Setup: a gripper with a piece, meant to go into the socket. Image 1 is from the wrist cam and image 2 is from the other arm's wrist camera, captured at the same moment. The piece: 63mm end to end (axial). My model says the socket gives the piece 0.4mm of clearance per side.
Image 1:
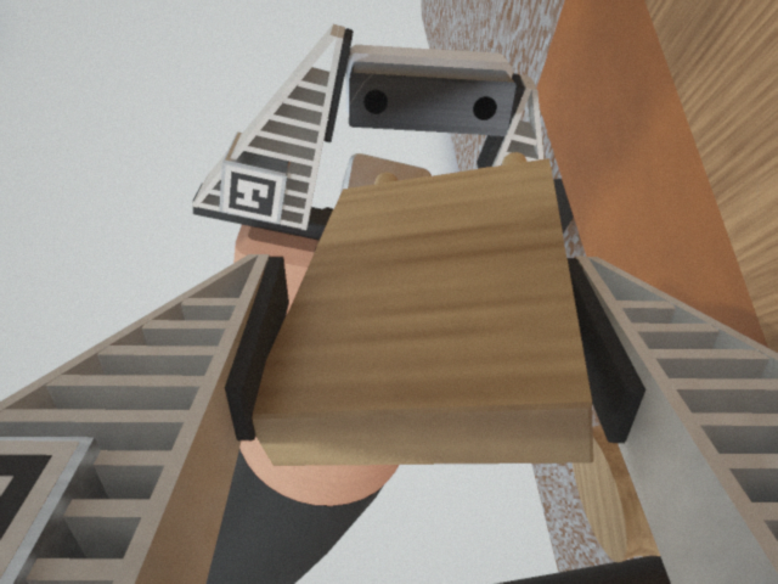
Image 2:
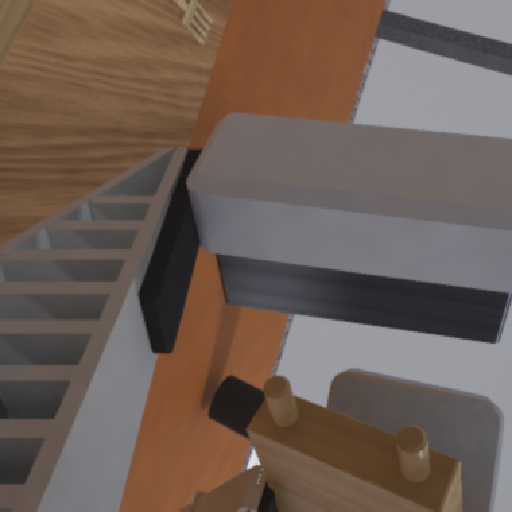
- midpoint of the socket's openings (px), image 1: (430, 105)
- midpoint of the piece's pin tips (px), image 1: (449, 172)
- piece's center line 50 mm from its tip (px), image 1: (423, 352)
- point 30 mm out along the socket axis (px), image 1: (440, 153)
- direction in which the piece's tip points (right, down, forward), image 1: [0.15, -0.62, 0.77]
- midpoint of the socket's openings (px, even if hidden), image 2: (363, 287)
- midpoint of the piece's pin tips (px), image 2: (339, 409)
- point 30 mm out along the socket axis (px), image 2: (360, 395)
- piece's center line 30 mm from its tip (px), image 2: (360, 500)
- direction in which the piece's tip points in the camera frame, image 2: [-0.15, -0.80, -0.58]
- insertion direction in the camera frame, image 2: [-0.02, -0.75, -0.67]
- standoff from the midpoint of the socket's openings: 25.9 mm
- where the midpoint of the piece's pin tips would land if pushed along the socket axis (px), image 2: (338, 314)
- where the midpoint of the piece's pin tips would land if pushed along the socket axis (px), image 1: (439, 128)
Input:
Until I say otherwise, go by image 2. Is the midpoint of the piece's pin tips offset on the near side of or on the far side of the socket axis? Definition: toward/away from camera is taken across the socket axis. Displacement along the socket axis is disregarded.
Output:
near side
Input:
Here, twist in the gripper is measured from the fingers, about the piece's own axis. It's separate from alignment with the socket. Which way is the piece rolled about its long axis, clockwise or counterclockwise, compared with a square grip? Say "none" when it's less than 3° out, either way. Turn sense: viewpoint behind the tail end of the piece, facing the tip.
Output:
counterclockwise
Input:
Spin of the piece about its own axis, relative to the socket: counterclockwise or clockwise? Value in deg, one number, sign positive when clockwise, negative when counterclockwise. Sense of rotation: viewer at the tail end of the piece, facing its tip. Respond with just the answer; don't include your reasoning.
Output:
-16.7
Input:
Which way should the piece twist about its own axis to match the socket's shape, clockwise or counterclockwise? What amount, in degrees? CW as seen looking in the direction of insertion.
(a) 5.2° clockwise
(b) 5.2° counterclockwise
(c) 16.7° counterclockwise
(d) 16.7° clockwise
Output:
d
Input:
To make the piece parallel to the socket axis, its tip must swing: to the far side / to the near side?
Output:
near side
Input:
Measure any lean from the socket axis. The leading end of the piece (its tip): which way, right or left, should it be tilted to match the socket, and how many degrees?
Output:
Right, 7.5°
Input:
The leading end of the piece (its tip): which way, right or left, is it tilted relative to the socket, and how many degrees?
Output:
Left, 7.5°
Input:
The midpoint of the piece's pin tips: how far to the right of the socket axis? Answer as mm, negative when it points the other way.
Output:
-3.4
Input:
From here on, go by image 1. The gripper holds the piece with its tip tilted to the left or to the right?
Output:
The tip is tilted to the right.
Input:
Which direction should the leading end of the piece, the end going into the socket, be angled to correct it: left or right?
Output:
left
